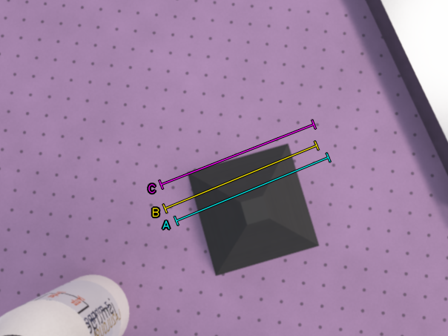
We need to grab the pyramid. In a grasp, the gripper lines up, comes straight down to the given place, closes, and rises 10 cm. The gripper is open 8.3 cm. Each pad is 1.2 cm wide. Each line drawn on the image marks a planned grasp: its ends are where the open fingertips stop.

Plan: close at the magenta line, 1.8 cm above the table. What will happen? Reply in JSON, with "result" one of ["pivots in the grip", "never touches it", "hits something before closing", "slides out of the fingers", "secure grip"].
{"result": "never touches it"}
